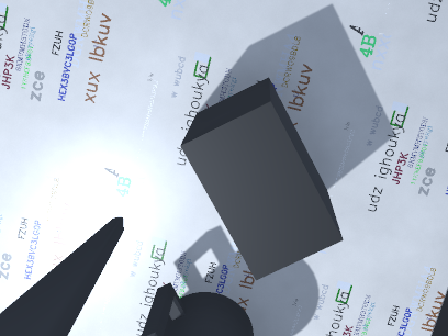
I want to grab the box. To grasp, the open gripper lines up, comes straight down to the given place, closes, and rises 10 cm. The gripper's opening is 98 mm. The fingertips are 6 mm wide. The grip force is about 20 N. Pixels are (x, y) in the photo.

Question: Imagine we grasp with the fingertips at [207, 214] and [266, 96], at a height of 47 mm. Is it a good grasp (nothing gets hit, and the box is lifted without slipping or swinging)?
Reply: No
